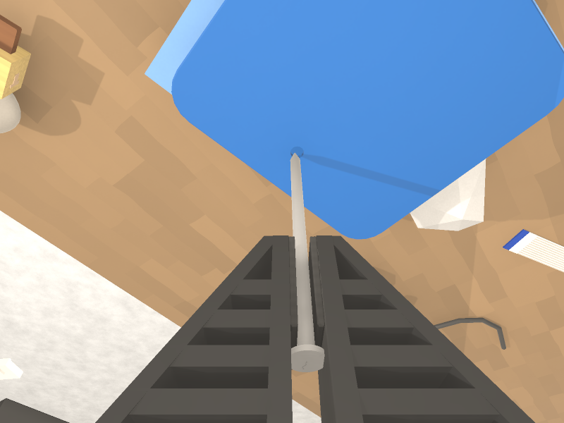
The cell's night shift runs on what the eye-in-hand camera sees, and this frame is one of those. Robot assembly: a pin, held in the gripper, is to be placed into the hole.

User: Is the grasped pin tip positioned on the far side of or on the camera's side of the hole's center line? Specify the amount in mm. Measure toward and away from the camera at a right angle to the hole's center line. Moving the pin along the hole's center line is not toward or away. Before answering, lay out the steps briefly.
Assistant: Tip at [294, 153], hole at [297, 152]
Gap along the axis ≈ 0.2 mm
Pushed straight in, it lands at [294, 153]
Its miss has a component of 0.6 px away from the camera
Scale that way ≈ 2.91 px/mm
Offset = 0.6 / 2.91 = 0.2 mm
So: 0.2 mm to the far side
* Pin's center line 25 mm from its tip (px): [297, 201]
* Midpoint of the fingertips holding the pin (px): [301, 261]
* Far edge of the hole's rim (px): [297, 158]
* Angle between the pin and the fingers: 4°
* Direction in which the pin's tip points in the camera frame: [0.00, -0.61, 0.79]
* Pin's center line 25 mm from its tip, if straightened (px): [297, 201]
